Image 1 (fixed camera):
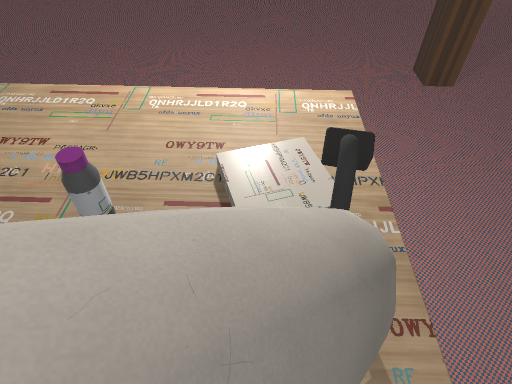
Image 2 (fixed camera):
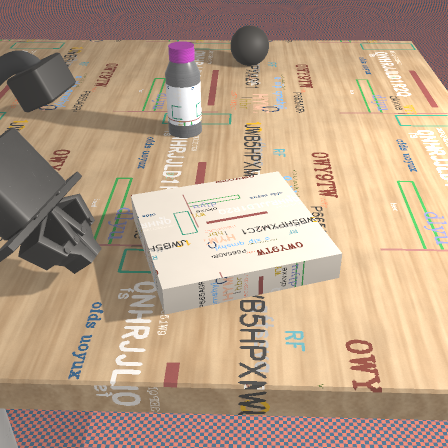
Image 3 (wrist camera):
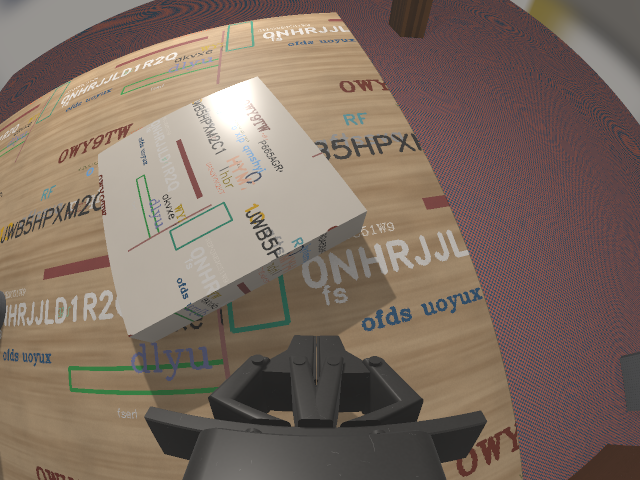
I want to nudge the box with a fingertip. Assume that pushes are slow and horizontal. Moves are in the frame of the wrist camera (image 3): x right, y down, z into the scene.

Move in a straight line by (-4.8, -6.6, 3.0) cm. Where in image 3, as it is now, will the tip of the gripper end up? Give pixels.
(228, 211)

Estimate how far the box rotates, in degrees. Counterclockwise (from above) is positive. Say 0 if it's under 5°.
0

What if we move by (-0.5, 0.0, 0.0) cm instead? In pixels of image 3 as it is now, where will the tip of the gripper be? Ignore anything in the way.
(304, 355)

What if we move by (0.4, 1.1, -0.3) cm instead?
(325, 380)

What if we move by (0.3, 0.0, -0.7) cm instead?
(322, 361)
